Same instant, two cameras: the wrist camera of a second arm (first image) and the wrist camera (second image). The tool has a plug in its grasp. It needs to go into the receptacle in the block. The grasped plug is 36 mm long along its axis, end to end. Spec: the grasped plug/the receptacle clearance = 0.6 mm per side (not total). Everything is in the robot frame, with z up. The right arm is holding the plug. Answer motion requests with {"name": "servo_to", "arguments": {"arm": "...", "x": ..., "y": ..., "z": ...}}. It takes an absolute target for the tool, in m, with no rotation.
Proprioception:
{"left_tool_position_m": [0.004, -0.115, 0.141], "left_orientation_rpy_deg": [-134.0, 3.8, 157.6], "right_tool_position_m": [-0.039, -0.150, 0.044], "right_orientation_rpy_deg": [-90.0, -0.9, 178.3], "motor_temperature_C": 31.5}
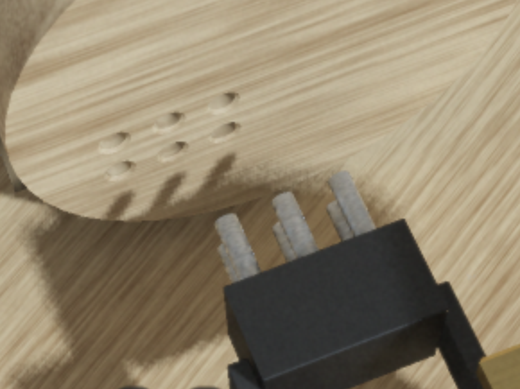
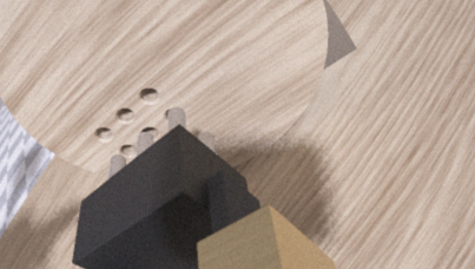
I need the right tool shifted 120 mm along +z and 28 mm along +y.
{"name": "servo_to", "arguments": {"arm": "right", "x": -0.039, "y": -0.122, "z": 0.164}}
